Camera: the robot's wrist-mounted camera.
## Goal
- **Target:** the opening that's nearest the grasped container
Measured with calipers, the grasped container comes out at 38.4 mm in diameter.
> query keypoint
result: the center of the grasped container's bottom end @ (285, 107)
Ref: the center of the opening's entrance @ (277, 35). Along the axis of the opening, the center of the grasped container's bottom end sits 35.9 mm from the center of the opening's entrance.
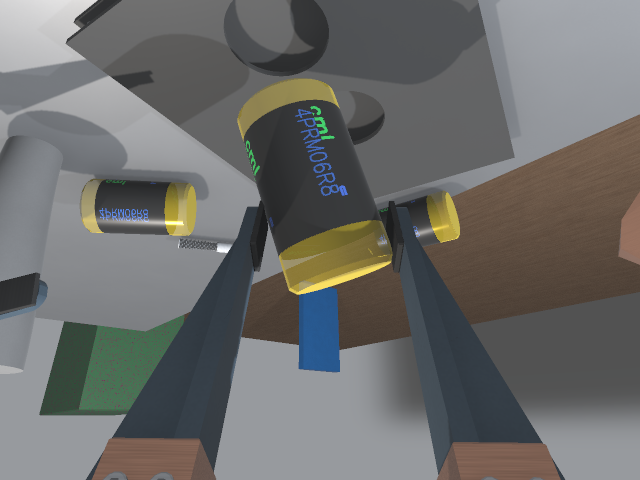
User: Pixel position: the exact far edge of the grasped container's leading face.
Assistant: (281, 130)
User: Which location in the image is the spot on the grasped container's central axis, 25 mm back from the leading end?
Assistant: (305, 165)
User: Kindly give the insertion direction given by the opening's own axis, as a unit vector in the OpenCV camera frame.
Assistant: [-0.02, -0.90, 0.44]
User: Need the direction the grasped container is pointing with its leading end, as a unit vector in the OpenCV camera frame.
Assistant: [-0.31, -0.93, 0.22]
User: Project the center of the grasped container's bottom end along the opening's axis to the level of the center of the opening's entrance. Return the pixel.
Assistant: (287, 42)
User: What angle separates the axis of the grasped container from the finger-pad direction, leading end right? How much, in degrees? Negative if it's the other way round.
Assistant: -18.6
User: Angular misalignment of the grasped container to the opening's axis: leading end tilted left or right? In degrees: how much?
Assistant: 18.5° left
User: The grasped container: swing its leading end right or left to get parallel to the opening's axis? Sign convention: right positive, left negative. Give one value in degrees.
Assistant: 18.5
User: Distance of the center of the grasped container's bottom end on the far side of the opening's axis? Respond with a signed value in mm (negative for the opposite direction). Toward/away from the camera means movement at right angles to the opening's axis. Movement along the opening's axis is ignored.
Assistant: 3.2
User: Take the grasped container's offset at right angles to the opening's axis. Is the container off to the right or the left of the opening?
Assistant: It's off to the right.
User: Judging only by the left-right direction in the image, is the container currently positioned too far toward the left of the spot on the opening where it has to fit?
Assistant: No
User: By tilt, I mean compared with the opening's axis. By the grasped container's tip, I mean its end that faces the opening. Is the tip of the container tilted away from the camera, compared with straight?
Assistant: No
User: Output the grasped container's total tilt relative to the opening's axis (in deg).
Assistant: 21.4
